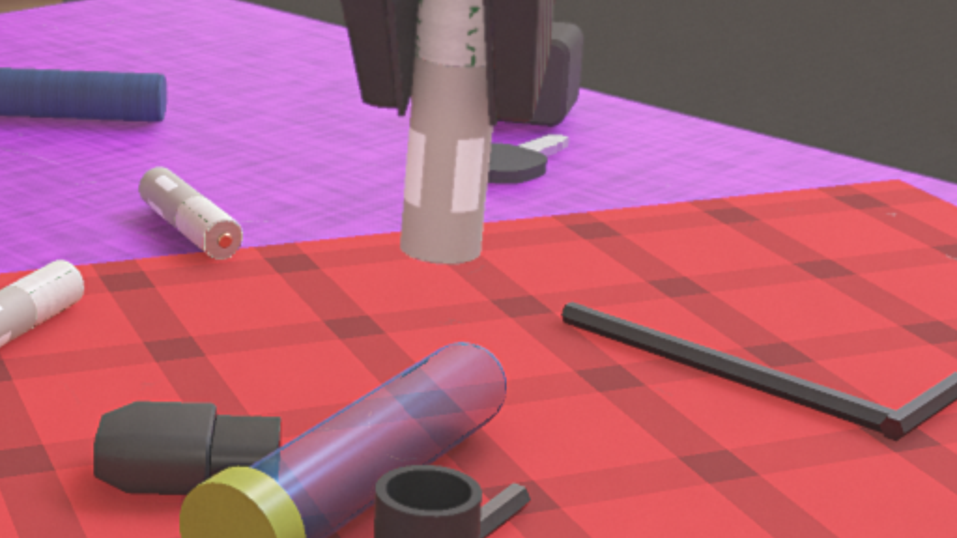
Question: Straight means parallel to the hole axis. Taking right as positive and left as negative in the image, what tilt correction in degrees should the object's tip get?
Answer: 2°
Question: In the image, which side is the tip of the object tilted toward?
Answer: Left
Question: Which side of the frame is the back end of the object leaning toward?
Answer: Right
